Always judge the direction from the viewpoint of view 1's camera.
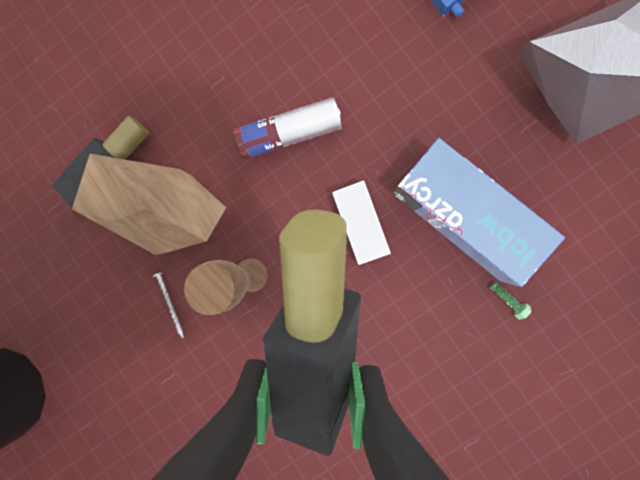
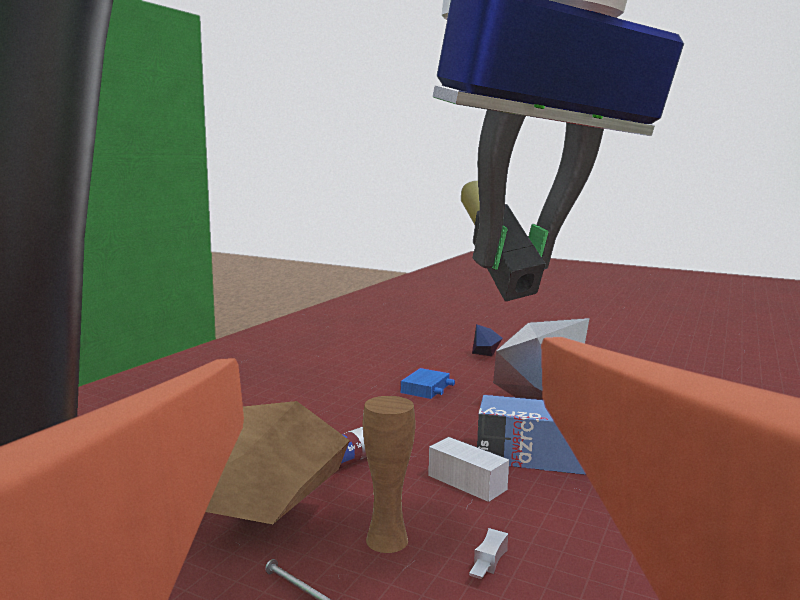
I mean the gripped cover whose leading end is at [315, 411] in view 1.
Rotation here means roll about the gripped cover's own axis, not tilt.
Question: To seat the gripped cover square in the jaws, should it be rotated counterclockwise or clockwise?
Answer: Counterclockwise

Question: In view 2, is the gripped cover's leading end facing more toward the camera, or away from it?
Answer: Toward

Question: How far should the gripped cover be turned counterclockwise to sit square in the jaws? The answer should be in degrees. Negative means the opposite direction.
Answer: 19.4
